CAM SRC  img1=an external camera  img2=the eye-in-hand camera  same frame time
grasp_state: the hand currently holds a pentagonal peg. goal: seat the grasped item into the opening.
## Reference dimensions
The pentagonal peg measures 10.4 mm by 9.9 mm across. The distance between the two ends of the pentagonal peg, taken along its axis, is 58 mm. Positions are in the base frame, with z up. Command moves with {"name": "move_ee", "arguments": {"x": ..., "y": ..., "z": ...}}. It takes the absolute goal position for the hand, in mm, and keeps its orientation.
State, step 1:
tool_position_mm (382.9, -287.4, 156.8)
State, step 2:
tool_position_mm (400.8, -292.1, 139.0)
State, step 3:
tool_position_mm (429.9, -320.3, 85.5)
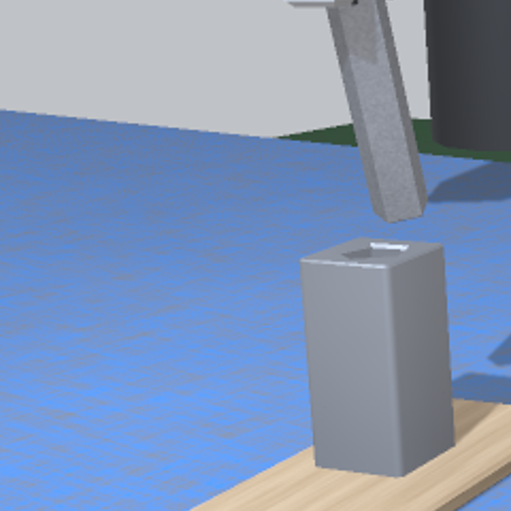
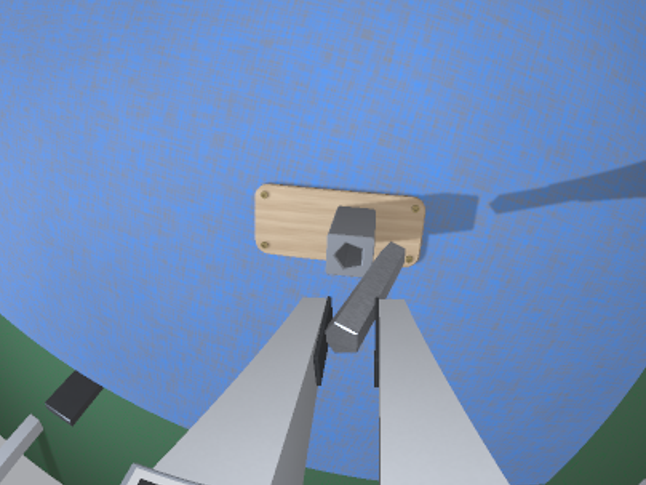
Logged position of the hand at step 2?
(400.8, -292.1, 139.0)
